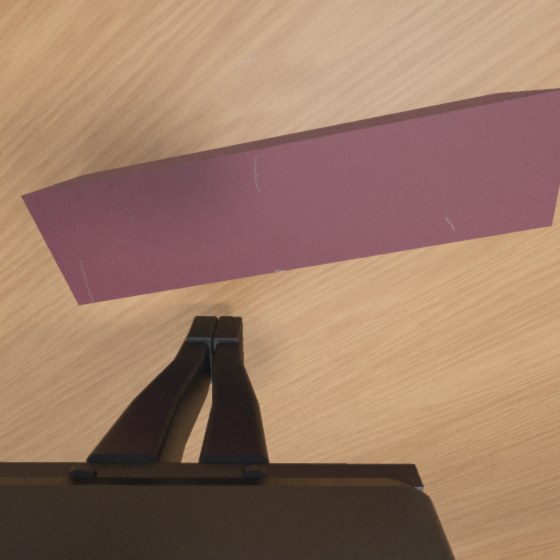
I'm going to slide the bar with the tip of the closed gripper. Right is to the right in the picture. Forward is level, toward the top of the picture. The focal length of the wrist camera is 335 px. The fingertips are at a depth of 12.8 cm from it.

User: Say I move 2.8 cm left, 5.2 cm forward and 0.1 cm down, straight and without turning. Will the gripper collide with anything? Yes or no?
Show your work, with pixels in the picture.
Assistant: Path of the gripper's tip: [219, 337] to [118, 202]
Height above the table: 1.4 cm to 1.3 cm
After 2.2 cm, a finger hits the bar at [146, 286].
Answer: Yes

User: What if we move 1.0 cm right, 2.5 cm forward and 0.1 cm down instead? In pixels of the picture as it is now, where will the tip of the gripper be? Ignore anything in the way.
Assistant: [243, 279]

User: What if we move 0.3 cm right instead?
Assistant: [228, 337]

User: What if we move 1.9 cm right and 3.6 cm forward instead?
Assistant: [267, 249]
